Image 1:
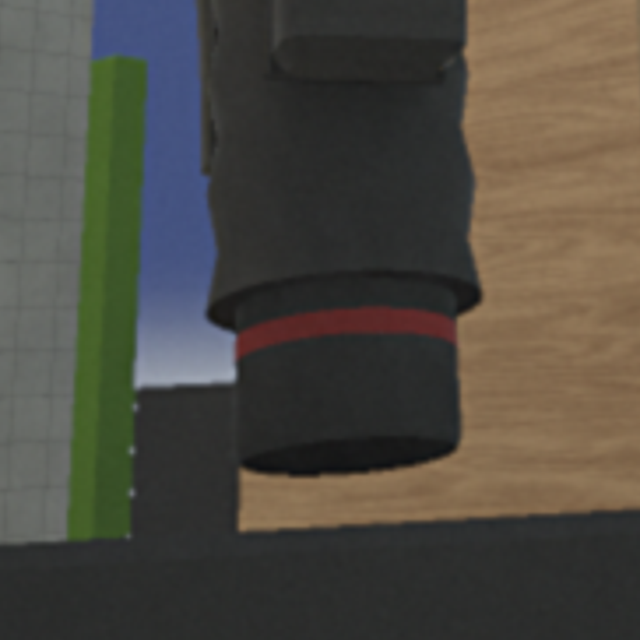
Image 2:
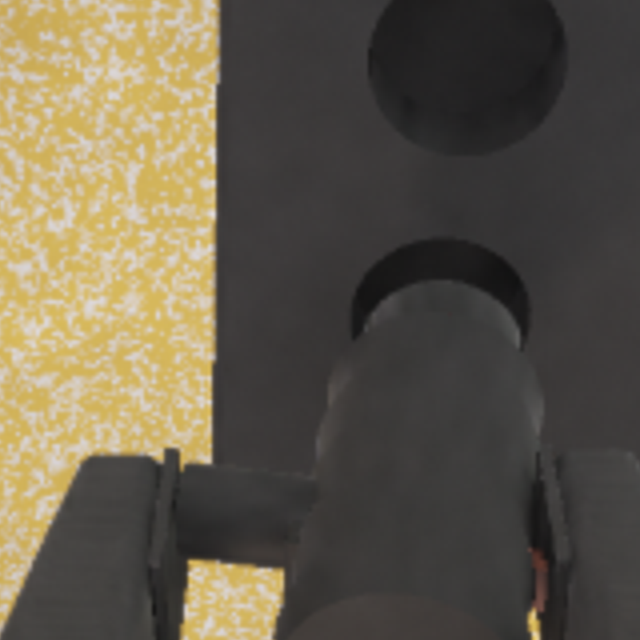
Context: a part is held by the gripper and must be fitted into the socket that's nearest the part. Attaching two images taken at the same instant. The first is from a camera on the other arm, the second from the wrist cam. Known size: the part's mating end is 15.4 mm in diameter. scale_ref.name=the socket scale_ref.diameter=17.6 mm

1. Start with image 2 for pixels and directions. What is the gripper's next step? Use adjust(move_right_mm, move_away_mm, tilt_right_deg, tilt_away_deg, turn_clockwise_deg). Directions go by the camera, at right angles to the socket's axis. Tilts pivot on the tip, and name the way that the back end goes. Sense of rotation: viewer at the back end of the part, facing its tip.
adjust(0.0, -0.4, 6, 1, 0)
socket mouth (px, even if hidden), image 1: x=356, y=532
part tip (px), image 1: x=350, y=457
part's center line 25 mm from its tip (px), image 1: x=340, y=105
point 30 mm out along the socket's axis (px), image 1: x=354, y=90
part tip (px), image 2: x=442, y=348
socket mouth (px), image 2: x=440, y=319
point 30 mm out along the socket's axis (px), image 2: x=456, y=502
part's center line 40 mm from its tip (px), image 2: x=406, y=620
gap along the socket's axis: 5 mm
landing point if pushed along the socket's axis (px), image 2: x=440, y=323
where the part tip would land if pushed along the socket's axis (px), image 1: x=350, y=532
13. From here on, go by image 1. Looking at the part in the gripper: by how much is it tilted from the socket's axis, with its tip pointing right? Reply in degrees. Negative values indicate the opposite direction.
1
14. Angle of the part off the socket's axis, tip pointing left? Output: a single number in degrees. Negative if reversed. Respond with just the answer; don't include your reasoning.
-1
